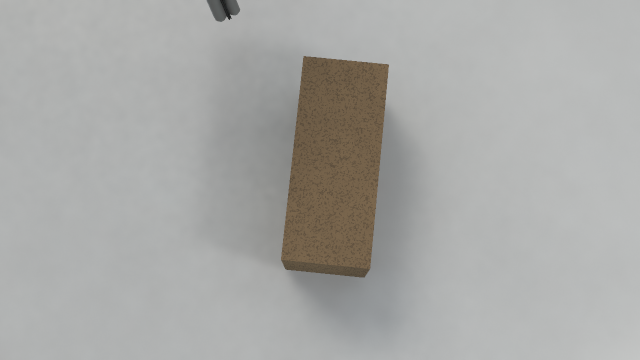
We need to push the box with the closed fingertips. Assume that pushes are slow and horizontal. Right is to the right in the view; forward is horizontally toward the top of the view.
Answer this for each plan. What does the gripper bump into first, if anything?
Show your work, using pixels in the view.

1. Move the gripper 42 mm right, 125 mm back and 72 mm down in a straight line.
Path of the gripper's tip: (227, 14) to (304, 249)
Height above the table: 101 mm to 29 mm
After 100 mm, a finger hits the box at (291, 171).
Answer: The box
